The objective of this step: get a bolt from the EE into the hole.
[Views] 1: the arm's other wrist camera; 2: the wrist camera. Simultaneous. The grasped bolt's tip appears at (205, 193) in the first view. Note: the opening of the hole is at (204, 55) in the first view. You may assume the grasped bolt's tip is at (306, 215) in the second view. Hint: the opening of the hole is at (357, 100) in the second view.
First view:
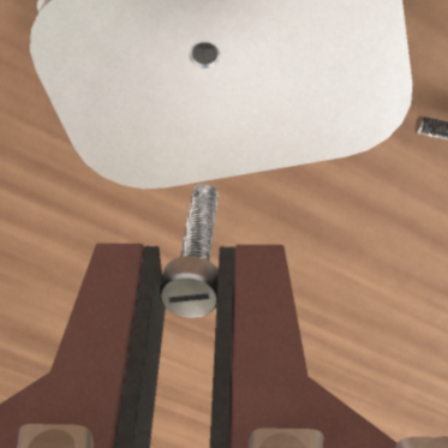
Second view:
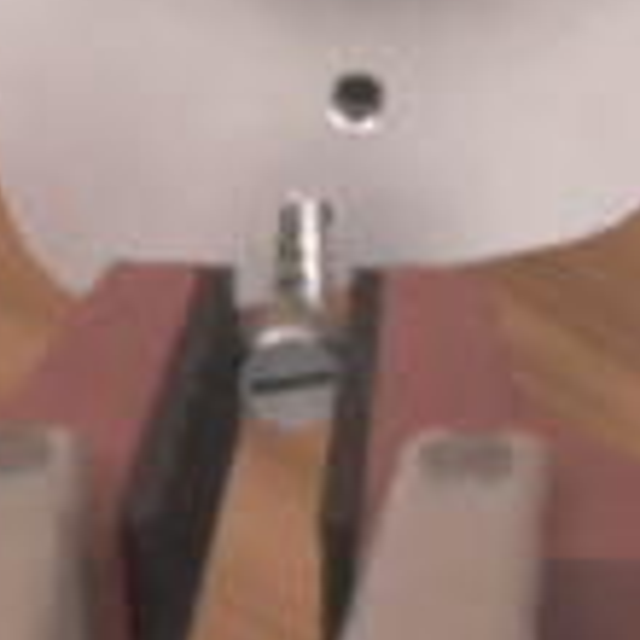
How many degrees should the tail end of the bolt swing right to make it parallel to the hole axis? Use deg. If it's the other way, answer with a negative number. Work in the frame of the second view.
-4
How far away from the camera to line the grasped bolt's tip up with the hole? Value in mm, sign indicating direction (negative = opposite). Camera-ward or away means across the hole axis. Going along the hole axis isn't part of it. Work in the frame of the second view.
+1.9
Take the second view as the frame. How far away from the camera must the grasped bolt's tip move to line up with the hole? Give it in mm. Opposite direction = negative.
+1.9
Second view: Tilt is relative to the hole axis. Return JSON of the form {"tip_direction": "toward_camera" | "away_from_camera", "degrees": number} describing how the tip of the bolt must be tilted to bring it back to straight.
{"tip_direction": "away_from_camera", "degrees": 6}
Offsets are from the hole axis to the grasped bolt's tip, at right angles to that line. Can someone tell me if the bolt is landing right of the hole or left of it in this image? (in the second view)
It's landing left of it.
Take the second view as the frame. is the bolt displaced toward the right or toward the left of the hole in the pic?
toward the left
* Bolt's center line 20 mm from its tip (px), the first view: (190, 287)
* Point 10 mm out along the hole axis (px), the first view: (201, 87)
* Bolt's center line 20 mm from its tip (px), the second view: (294, 366)
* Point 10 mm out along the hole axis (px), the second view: (350, 136)
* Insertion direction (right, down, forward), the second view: [0.00, -0.39, 0.92]
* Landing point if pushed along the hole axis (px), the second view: (337, 77)
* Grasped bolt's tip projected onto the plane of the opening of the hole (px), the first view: (214, 65)
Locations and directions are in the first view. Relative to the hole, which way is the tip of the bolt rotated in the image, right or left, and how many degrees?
Right, 3 degrees
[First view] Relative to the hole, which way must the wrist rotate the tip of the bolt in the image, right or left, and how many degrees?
Left, 3 degrees
